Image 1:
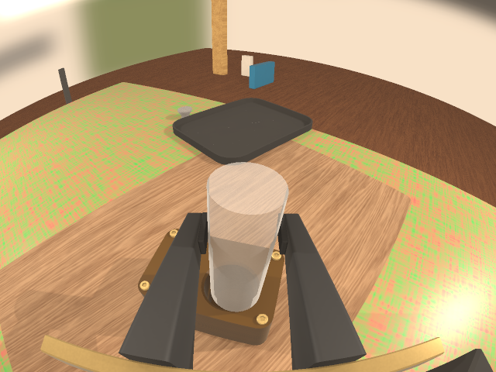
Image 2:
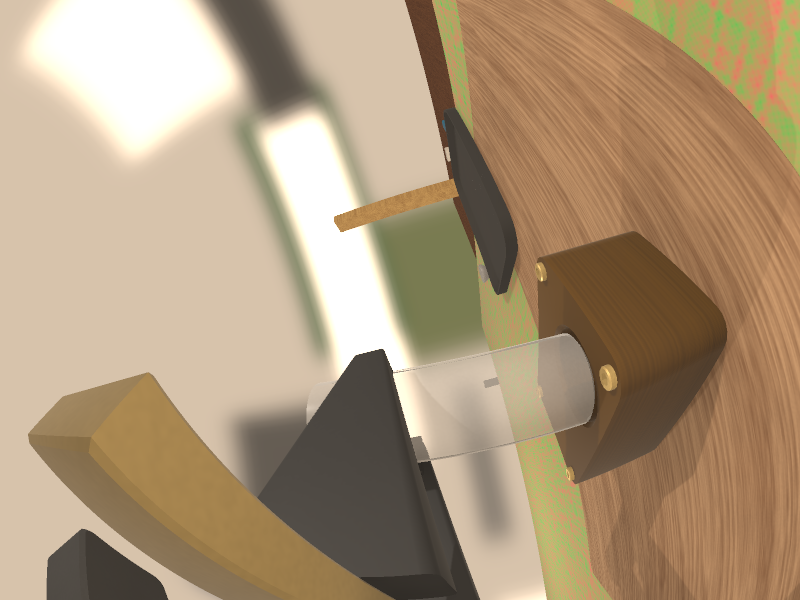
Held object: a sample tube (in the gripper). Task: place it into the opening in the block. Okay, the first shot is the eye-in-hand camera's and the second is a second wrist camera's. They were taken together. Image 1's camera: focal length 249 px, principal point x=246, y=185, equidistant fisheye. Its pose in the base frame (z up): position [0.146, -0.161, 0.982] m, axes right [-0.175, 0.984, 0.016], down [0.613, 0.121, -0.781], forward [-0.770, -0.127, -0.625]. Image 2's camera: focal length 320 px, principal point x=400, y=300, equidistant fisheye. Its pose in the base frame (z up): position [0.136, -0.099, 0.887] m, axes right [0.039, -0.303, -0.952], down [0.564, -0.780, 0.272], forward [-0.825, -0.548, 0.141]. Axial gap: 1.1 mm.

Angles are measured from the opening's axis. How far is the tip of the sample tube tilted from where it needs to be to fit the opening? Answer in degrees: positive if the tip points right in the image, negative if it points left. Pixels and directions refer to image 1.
-4°
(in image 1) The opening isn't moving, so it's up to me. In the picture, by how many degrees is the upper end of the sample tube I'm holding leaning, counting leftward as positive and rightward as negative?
-4°
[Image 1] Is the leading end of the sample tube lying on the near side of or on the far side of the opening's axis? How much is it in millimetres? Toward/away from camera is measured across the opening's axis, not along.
near side, 4.0 mm
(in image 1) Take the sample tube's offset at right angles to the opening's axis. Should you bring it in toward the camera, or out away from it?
Out away from it
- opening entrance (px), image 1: x=230, y=285
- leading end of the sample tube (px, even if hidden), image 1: x=235, y=290
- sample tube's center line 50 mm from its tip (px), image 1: x=242, y=233
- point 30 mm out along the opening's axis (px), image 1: x=228, y=255
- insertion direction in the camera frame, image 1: [-0.02, 0.78, 0.62]
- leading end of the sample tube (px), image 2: x=575, y=378
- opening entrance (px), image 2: x=573, y=376
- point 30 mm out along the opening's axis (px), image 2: x=481, y=405
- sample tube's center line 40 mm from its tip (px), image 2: x=442, y=410
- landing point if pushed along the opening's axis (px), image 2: x=579, y=376
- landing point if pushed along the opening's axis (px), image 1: x=235, y=291
